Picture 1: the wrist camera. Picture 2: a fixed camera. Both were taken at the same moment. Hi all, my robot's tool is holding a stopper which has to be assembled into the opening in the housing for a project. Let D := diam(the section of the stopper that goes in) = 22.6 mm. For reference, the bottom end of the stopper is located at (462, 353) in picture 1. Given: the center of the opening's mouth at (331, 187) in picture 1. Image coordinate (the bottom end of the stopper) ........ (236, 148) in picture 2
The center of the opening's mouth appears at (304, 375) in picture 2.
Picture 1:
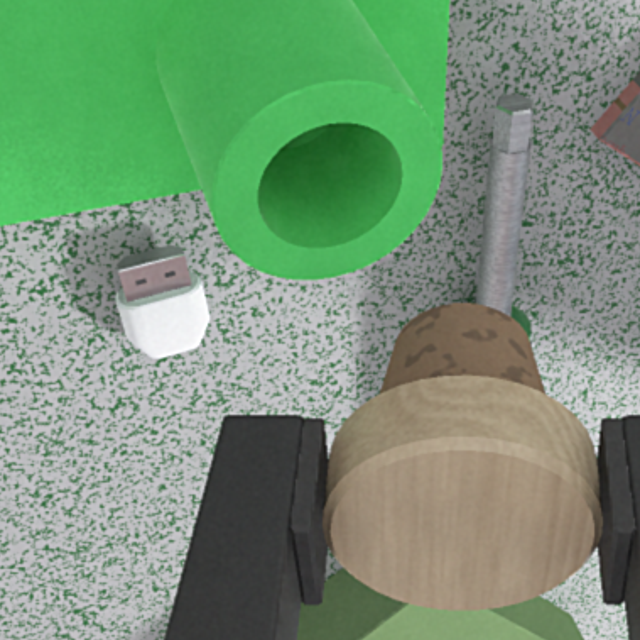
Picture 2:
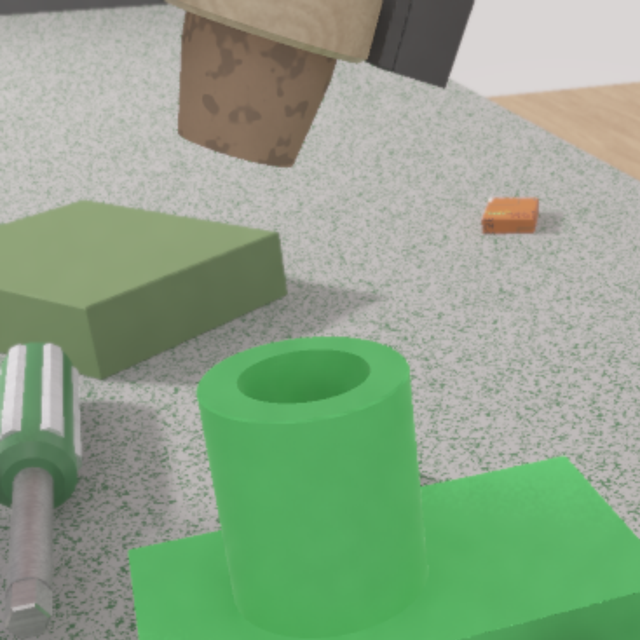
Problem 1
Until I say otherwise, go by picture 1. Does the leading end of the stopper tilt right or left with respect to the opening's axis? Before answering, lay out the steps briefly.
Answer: Leading end at (462, 353)
20 mm back along its center line: (462, 474)
If it were straight, that would be at (524, 465)
The difference has a component of 58.5 px left
At about 8.47 px/mm, that's 58.5 / 8.47 = 6.9 mm
Its rear end leans asin(6.9 / 20) = 20° that way, so its leading end points right
Answer: Right
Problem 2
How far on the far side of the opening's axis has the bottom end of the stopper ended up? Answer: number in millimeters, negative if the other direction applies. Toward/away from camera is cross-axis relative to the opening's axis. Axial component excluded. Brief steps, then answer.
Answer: Picture 1: leading end at (462, 353), opening at (331, 187)
Picture 2: leading end at (236, 148), opening at (304, 375)
Let g be the gap along the axis, d the offset away from picture 1's camera, and s the offset to the right in picture 1
s ≈ 5.2 mm
In picture 1 it looks 26.6 mm out along the axis: 0.63 g + 0.78 d - 0.02 s = 26.6
In picture 2 it looks 36.3 mm out along the axis: 0.92 g + 0.34 d - 0.19 s = 36.3
Solving: g = 39.7 mm, d = 2.1 mm
Answer: +2.1
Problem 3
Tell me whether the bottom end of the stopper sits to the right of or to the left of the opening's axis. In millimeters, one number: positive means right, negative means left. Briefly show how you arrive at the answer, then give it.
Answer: Leading end at (462, 353), opening at (331, 187)
Gap along the axis ≈ 39.8 mm
Pushed straight in, it lands at (366, 180)
Its miss has a component of 34.6 px right
Scale that way ≈ 6.59 px/mm
Offset = 34.6 / 6.59 = 5.3 mm
Answer: +5.3
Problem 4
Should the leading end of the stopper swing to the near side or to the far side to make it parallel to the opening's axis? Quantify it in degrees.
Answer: 8 deg to the near side
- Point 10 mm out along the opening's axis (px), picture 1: (351, 226)
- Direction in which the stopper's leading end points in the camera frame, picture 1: [0.00, -0.68, 0.73]
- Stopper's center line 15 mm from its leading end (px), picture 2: (259, 52)
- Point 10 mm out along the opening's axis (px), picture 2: (296, 321)
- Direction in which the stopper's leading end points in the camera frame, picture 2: [-0.31, 0.91, 0.28]
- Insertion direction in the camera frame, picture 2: [0.03, 0.90, 0.44]
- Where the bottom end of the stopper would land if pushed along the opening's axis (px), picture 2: (271, 381)
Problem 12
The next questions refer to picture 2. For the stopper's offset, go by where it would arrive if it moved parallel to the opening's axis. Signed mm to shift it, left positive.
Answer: -5.6 mm
